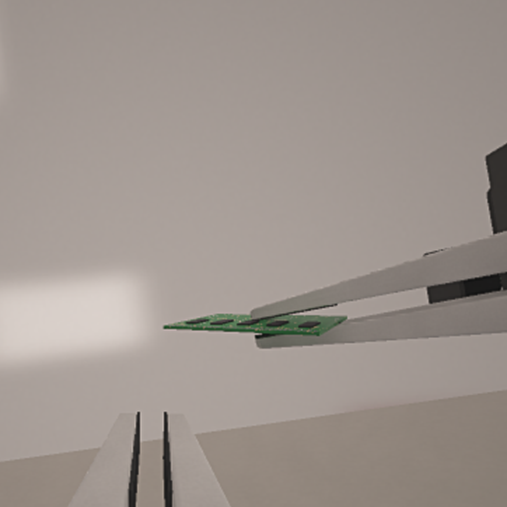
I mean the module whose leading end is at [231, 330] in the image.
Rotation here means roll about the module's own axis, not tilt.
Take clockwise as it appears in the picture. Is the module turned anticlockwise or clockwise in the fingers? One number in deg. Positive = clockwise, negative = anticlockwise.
10.8
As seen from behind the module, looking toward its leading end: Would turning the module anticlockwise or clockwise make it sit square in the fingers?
clockwise
